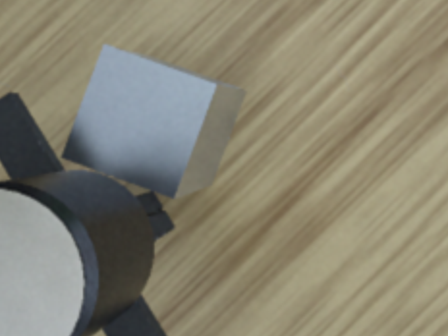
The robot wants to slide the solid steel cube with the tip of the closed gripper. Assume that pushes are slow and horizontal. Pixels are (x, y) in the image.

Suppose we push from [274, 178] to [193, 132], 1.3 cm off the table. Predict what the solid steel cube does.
It slides along with almost no turn.
